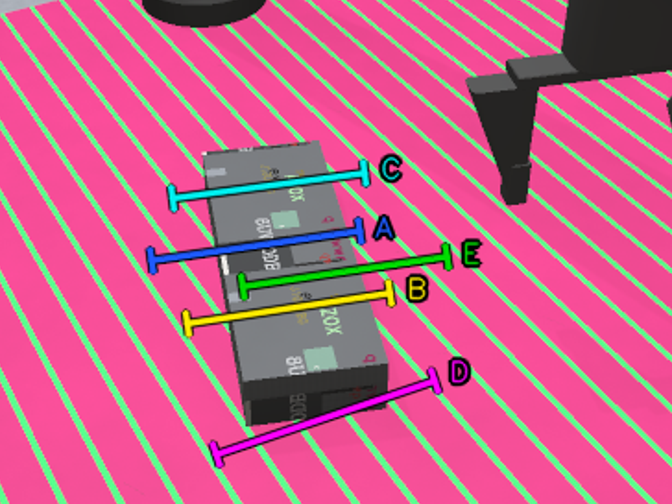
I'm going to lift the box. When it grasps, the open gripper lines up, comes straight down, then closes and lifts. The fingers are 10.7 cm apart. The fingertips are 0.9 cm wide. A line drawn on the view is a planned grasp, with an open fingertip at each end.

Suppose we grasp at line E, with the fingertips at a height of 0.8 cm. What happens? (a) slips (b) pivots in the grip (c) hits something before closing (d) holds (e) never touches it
c
